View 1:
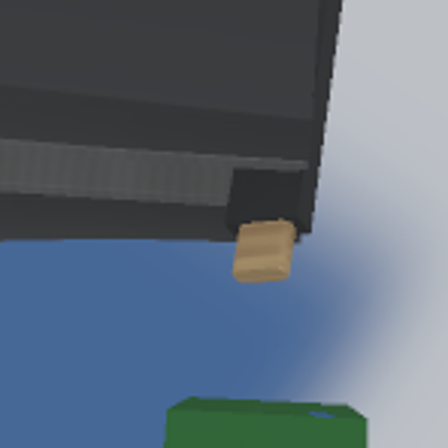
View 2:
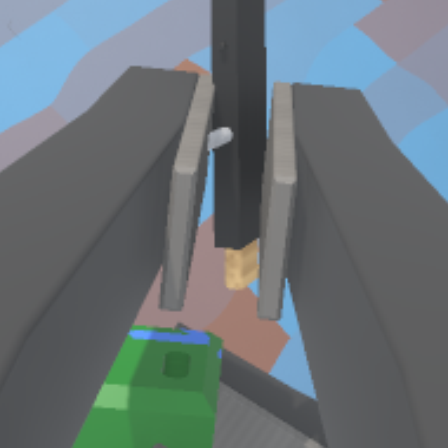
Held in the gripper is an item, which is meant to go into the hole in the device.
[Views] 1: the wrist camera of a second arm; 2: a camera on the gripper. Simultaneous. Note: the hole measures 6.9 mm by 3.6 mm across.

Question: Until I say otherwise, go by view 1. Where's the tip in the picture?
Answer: x=260, y=275
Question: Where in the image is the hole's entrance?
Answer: x=251, y=410
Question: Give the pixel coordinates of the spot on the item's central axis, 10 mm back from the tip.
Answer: x=273, y=193
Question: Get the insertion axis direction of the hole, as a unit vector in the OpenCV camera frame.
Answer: [-0.02, 0.93, -0.37]
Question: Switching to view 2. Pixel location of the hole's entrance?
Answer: x=176, y=364
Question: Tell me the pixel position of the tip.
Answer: x=242, y=281
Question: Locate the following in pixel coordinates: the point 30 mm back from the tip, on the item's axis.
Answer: x=239, y=54
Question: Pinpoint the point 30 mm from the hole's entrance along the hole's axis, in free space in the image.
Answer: x=199, y=145
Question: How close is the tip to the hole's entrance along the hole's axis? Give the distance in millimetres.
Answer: 12.2 mm
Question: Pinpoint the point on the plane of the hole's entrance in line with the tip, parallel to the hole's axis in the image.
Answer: x=232, y=369
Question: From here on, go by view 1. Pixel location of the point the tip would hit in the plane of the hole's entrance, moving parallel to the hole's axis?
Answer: x=253, y=389
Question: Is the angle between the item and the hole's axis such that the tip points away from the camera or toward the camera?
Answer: toward
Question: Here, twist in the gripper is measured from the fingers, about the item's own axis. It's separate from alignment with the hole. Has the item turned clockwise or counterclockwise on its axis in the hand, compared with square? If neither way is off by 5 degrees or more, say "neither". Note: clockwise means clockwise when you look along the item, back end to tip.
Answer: clockwise
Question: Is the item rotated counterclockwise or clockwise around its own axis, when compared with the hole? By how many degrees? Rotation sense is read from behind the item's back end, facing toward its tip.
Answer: clockwise, 25 degrees
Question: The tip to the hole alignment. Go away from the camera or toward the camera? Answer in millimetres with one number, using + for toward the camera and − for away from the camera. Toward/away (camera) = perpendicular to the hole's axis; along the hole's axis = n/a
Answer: -7.4
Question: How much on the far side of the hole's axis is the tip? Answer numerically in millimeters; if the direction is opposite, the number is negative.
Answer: -7.4
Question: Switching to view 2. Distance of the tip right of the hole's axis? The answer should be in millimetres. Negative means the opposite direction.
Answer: 7.4
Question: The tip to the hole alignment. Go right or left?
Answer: left
